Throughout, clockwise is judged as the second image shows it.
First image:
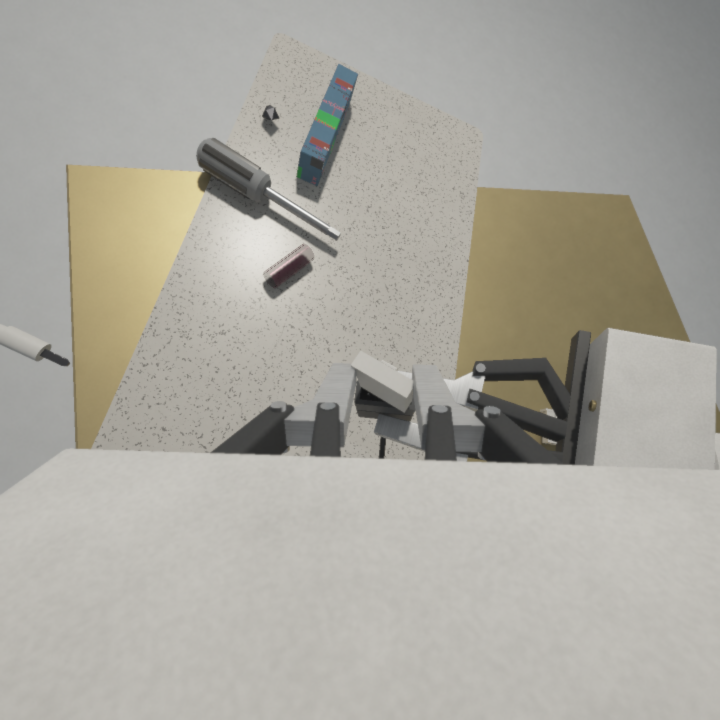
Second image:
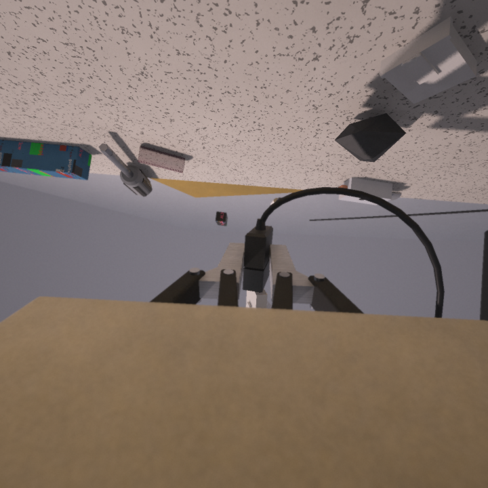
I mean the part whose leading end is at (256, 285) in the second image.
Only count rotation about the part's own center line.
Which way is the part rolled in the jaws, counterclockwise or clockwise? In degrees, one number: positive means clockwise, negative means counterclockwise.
-31

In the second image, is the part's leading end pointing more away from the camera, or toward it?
toward

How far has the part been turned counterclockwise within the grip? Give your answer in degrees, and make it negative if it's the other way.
31
